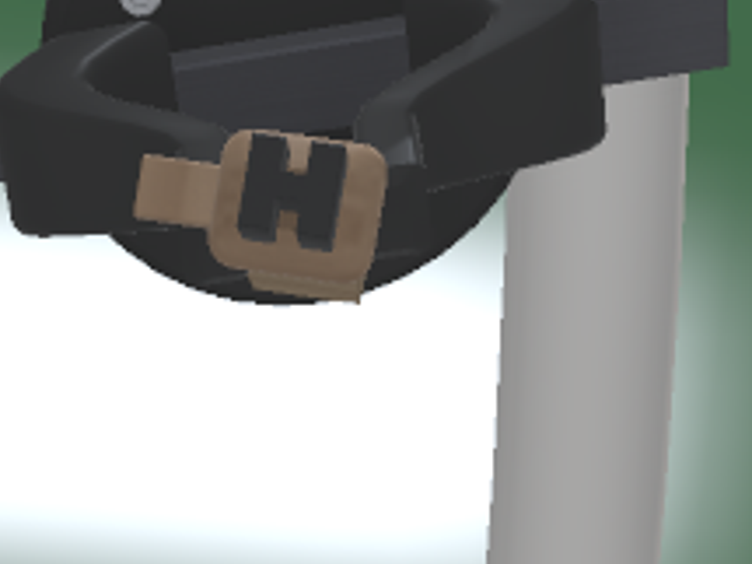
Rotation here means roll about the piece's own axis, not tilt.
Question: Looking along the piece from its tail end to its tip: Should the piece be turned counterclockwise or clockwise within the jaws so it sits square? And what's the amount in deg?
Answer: 17 degrees clockwise
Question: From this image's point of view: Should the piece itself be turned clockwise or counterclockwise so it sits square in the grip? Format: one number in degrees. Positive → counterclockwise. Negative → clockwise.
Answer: 17
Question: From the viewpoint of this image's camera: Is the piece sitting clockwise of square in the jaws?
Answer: yes
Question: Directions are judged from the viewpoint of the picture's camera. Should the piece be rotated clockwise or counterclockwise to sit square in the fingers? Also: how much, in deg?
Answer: 17 degrees counterclockwise
